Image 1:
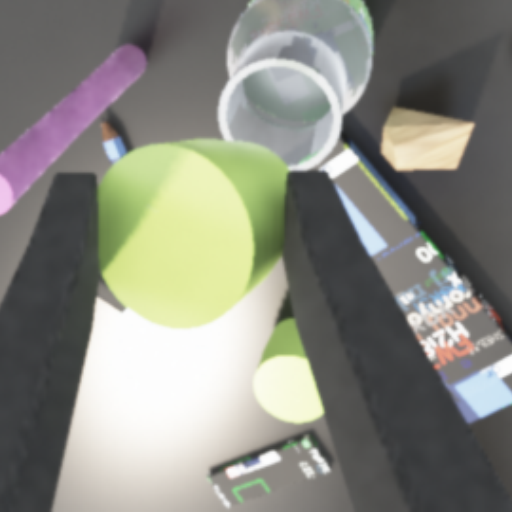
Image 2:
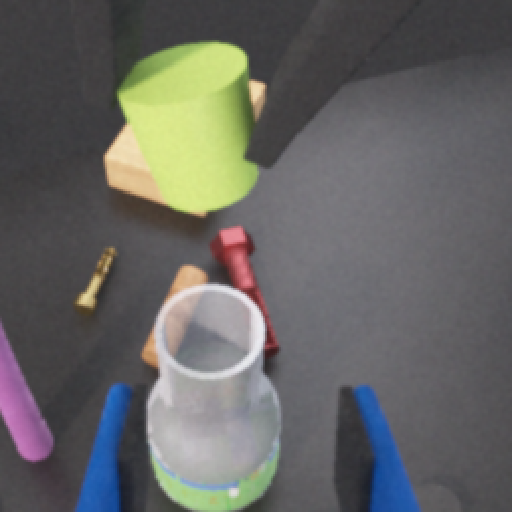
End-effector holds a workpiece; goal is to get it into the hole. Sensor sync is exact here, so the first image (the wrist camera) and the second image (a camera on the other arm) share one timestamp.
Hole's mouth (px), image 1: (278, 117)
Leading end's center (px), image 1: (243, 202)
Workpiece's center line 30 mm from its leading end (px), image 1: (180, 231)
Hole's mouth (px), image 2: (209, 330)
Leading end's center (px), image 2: (209, 182)
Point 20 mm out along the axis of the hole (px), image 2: (208, 298)
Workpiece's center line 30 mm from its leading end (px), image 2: (185, 89)
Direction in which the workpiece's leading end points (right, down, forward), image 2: [0.19, 0.69, 0.70]
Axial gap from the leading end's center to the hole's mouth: 72.0 mm
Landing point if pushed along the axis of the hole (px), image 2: (214, 317)
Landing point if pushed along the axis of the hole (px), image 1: (279, 100)
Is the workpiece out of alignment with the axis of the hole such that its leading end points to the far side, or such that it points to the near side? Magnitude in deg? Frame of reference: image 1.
Far side, 8.2°
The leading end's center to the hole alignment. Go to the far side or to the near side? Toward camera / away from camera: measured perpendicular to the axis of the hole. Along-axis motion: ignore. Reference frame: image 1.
Far side
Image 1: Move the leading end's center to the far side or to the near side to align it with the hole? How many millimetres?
Far side, 5.3 mm
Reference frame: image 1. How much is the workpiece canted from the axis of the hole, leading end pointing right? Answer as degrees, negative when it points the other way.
18.4
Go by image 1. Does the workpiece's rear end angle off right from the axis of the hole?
No
